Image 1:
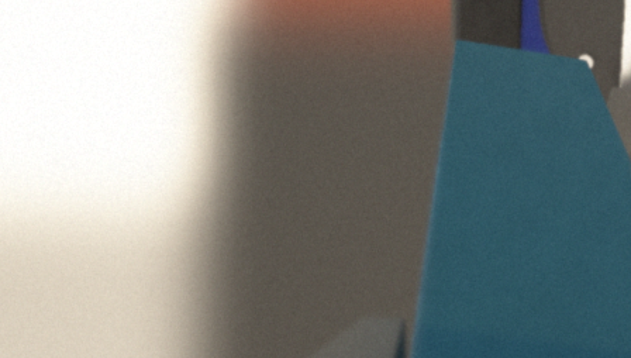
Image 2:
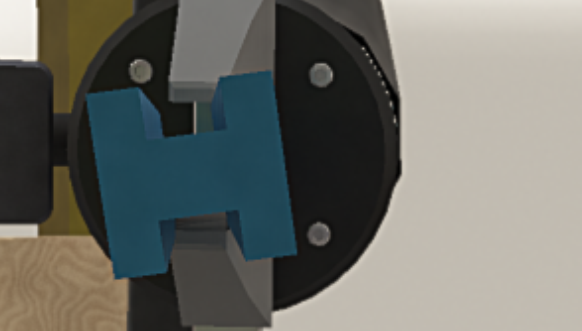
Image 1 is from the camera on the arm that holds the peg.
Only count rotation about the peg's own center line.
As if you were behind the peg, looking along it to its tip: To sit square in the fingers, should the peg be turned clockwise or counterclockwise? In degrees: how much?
counterclockwise, 8 degrees

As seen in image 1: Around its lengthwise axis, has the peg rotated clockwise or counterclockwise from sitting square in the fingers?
clockwise

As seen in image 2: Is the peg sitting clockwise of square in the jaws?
no

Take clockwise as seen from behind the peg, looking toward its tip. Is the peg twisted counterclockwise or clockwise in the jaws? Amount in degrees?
clockwise, 8 degrees
